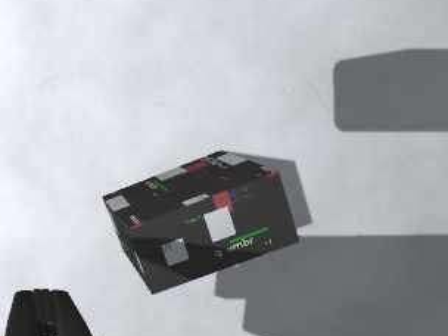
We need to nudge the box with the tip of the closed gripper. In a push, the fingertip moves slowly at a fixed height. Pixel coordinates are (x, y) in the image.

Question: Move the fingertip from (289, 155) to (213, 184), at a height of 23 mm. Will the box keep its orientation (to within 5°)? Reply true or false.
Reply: false
